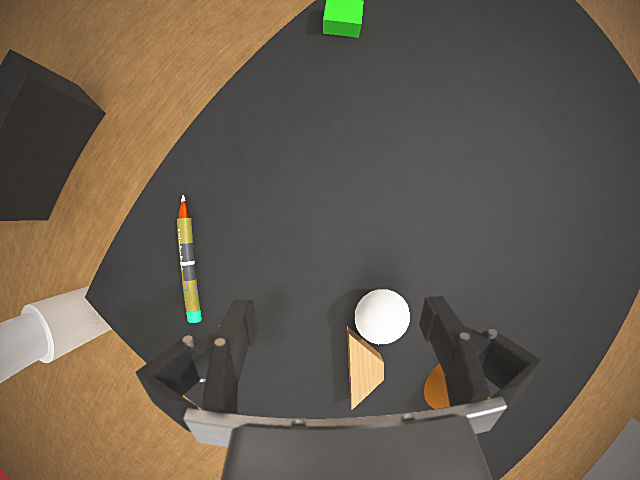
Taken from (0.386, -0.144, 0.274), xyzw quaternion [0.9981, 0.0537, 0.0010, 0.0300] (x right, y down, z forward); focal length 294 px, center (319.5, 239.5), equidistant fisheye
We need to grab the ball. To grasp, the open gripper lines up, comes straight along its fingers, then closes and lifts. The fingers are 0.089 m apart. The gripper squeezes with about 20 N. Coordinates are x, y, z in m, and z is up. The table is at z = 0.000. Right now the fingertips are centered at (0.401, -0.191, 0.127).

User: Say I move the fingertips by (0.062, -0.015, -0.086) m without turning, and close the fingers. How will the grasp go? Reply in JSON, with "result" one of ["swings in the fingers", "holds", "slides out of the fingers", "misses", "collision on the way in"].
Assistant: {"result": "slides out of the fingers"}

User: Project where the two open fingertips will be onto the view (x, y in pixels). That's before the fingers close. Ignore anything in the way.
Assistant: (351, 308) and (451, 303)

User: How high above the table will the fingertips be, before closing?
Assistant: 0.042 m

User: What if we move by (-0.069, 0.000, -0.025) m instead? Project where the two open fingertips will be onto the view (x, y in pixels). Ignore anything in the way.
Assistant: (165, 286) and (297, 289)

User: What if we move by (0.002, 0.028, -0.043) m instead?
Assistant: (276, 253) and (409, 252)

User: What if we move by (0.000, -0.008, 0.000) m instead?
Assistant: (254, 328) and (418, 325)

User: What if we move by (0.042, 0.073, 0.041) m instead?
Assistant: (361, 167) and (547, 180)
